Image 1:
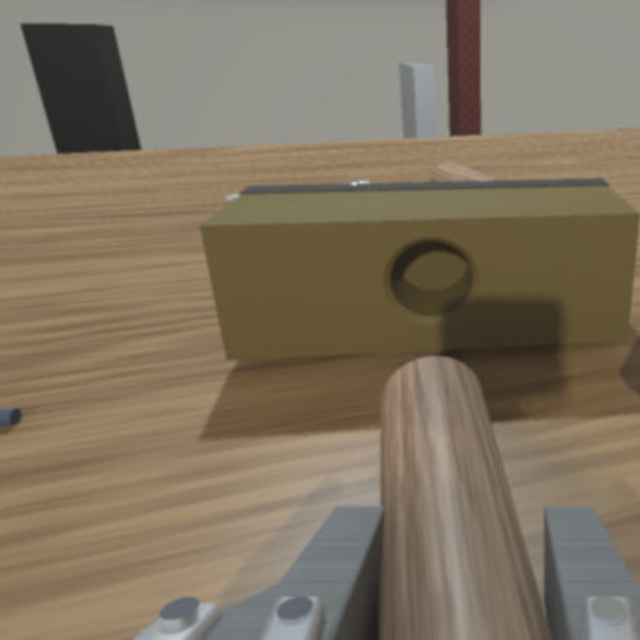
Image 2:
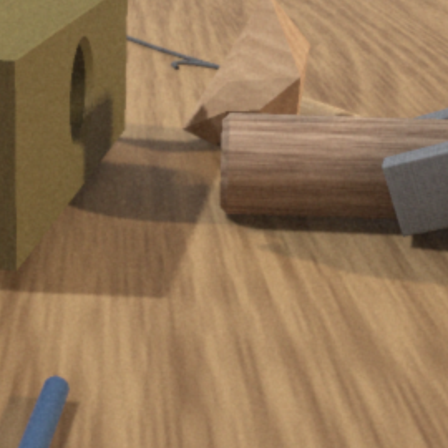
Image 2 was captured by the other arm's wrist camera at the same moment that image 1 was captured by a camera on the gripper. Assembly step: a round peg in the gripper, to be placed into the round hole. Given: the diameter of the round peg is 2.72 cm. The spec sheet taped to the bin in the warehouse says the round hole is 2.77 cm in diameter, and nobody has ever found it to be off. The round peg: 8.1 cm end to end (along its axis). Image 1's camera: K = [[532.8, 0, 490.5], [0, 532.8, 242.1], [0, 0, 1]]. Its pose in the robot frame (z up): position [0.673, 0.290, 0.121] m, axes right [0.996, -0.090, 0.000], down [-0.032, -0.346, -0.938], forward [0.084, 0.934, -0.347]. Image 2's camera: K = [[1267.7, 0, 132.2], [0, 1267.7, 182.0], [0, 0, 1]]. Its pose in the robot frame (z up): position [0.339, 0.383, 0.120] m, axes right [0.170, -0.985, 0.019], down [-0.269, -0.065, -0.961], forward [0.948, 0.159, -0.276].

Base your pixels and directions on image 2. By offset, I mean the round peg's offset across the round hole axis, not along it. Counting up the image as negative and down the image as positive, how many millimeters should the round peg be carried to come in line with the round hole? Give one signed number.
-16.2 mm
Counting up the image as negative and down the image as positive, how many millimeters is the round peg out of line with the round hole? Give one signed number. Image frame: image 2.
+16.2 mm
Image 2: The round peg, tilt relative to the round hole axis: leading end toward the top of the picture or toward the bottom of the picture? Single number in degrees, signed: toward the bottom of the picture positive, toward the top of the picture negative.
+2
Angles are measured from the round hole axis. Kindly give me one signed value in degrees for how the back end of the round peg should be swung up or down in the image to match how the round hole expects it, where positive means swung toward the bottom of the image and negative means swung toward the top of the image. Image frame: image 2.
+2°
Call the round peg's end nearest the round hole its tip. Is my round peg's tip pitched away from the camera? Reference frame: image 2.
No.
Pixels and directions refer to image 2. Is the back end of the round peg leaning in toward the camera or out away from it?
away
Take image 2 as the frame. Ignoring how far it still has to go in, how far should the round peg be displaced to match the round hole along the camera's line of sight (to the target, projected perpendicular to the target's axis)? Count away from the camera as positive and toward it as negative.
-3.8 mm
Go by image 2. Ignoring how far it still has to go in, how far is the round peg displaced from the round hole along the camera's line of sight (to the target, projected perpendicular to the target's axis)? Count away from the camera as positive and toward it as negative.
+3.8 mm
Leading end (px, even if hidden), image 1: [431, 395]
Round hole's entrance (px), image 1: [431, 282]
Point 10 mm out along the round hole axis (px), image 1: [431, 295]
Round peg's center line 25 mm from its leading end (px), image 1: [440, 460]
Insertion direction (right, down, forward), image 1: [-0.09, -0.35, 0.93]
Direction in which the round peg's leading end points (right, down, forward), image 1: [-0.18, -0.34, 0.92]
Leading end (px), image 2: [220, 163]
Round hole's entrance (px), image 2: [82, 94]
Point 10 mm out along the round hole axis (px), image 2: [118, 96]
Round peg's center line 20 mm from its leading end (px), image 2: [295, 165]
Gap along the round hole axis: 38.4 mm
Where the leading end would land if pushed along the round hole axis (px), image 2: [81, 154]
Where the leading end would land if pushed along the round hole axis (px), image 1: [433, 326]
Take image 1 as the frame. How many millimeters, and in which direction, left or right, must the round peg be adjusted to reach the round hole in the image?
0.9 mm, left
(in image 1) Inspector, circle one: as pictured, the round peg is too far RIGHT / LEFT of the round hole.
Right
